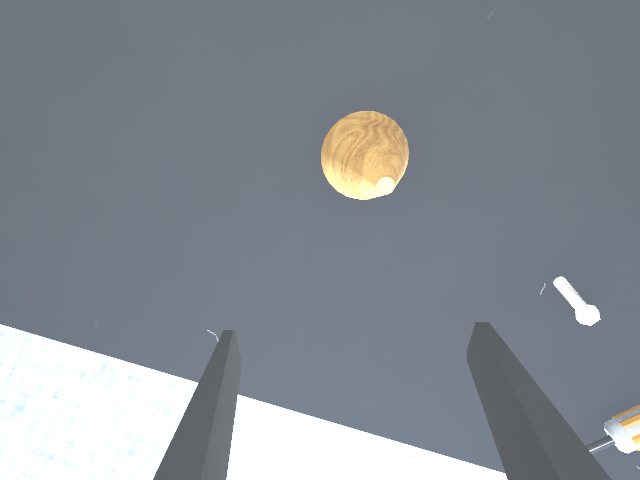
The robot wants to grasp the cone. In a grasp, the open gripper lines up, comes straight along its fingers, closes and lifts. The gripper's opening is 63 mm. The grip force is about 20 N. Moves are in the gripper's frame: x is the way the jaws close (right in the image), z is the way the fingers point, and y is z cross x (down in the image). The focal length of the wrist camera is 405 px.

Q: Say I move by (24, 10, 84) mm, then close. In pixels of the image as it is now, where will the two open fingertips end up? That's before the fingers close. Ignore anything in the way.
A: (320, 207) and (459, 203)

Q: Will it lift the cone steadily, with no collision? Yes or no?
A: No

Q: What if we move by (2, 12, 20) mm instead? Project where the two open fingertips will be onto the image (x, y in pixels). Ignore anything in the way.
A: (259, 318) and (450, 313)

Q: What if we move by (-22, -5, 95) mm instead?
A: (216, 170) and (356, 166)

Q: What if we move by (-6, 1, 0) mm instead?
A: (216, 348) and (447, 341)

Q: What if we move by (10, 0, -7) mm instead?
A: (273, 363) and (516, 356)
